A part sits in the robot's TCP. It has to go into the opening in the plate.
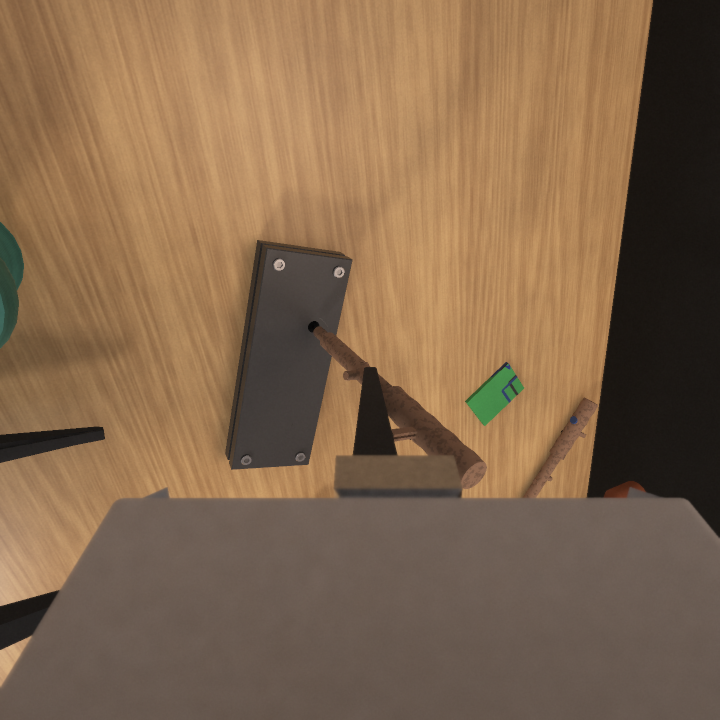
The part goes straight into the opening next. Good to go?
Not yet. Tilt the part's back end 7° left and 6° up in the image, pivoting on its tip. Then guide it straight in.
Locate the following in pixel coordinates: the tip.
(318, 331)
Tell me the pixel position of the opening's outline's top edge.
(313, 321)
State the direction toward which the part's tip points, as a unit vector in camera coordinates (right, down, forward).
[-0.52, -0.47, 0.71]
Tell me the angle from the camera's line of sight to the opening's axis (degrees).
29°
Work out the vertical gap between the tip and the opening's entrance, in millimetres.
5.1 mm
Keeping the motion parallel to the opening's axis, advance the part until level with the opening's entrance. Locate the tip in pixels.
(313, 326)
